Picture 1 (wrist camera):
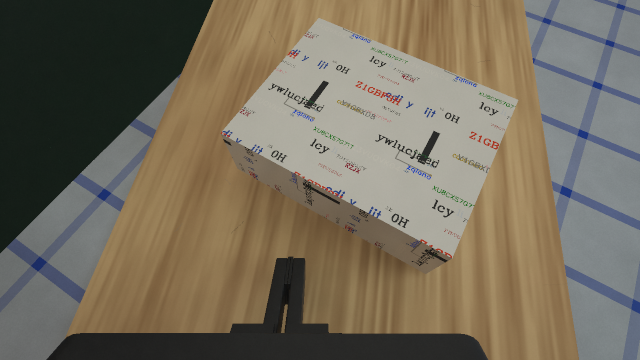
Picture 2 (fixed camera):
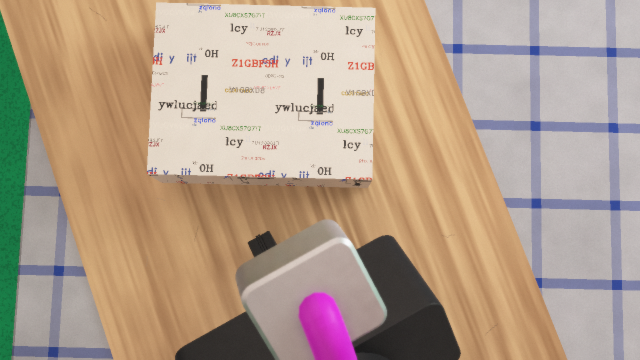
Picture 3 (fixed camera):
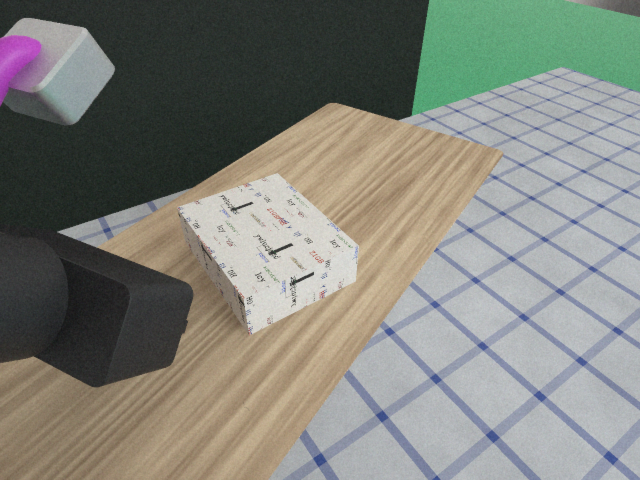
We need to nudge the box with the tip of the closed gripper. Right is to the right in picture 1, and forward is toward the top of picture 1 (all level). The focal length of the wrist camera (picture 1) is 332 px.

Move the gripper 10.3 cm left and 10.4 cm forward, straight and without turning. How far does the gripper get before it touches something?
All the way
